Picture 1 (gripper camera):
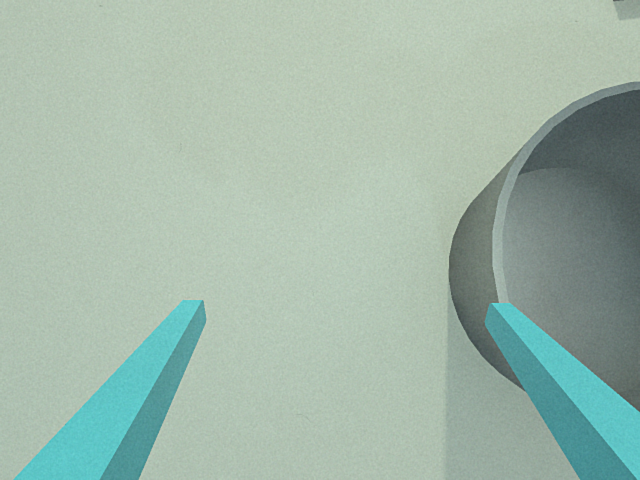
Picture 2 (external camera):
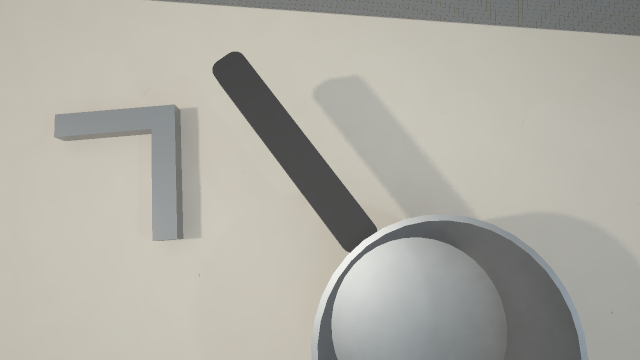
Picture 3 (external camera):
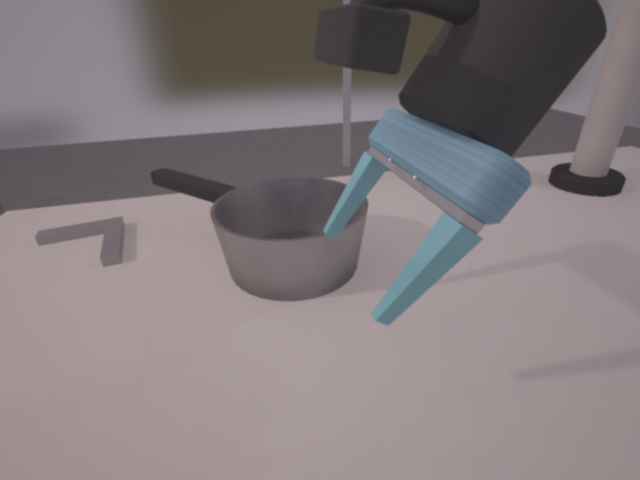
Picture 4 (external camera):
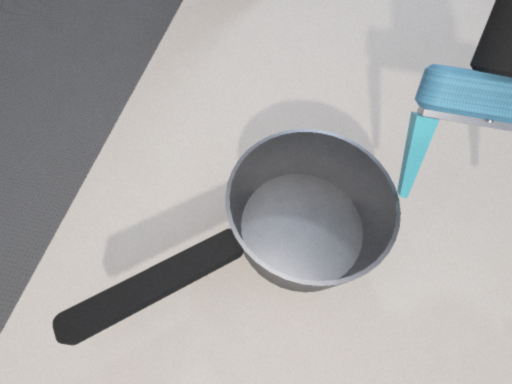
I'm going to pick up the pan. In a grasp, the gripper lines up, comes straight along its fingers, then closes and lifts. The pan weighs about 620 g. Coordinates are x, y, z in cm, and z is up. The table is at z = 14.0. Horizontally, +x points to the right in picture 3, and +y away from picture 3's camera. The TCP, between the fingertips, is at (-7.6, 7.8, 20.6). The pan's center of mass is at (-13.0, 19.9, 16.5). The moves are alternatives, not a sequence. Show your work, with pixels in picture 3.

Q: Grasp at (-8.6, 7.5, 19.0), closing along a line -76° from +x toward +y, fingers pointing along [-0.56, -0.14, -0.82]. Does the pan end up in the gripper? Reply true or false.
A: Open fingertips: (316, 256) and (356, 342)
Their height above the table: 5.0 cm
Way in: a finger hits the pan at (323, 235).
Answer: false

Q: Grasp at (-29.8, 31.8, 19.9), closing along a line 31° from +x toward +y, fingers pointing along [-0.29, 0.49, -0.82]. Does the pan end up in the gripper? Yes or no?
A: Open fingertips: (111, 178) and (193, 163)
Their height above the table: 5.9 cm
Way in: clear.
The fingers overlap it by 0.5 cm from their tips.
They meet a corner or a slope.
That's too steep for friction to hold.
Answer: No
